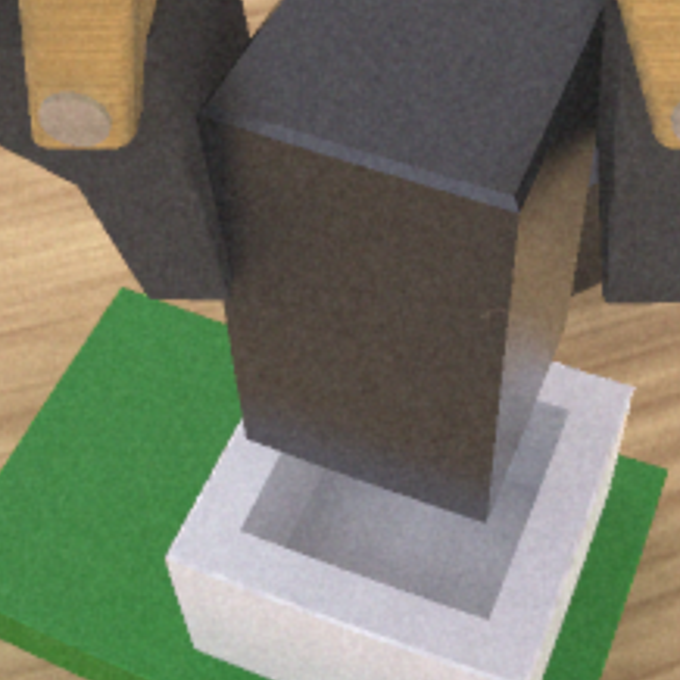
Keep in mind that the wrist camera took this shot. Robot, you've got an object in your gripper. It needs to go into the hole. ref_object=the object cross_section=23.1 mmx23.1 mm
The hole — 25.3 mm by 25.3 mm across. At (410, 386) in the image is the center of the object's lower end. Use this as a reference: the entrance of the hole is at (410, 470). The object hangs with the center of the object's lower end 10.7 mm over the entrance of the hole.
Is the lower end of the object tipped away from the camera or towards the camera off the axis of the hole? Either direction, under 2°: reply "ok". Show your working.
Lower end at (410, 386)
30 mm back along its center line: (414, 167)
If it were straight, that would be at (415, 165)
The difference has a component of 1.5 px towards the camera
At about 9.48 px/mm, that's 1.5 / 9.48 = 0.2 mm
Its top leans asin(0.2 / 30) = 0° that way
Final answer: ok

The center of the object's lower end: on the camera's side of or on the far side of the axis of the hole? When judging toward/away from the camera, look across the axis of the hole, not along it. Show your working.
Lower end at (410, 386), hole at (410, 470)
Gap along the axis ≈ 10.7 mm
Pushed straight in, it lands at (409, 446)
Its miss has a component of 24.2 px away from the camera
Scale that way ≈ 8.56 px/mm
Offset = 24.2 / 8.56 = 2.8 mm
Final answer: Far side

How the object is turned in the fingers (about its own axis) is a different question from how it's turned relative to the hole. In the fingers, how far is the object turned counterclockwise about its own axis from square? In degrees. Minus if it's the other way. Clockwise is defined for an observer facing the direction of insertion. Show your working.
Across its lower end, its midline runs from (304, 350) to (521, 422)
Square in the fingers, that would run from (295, 379) to (527, 391)
So it's rolled about 18° clockwise
Final answer: -18

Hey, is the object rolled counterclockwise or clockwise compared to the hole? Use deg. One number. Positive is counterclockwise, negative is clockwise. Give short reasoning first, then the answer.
Across its lower end, its midline runs from (304, 350) to (521, 422)
Matched to the hole, that would run from (304, 350) to (521, 422)
So it's rolled about 0°
Final answer: 0

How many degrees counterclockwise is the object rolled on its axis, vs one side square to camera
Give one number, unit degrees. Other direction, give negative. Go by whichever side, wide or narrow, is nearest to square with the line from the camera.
-21
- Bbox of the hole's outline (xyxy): [239, 336, 570, 620]
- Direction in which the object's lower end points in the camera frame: [-0.07, 0.71, 0.70]
